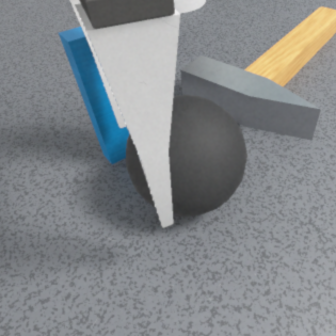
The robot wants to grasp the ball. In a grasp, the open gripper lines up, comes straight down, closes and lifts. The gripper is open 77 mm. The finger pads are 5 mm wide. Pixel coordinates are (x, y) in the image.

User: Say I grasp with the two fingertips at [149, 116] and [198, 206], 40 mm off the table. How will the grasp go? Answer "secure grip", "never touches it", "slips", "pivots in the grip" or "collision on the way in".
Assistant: secure grip
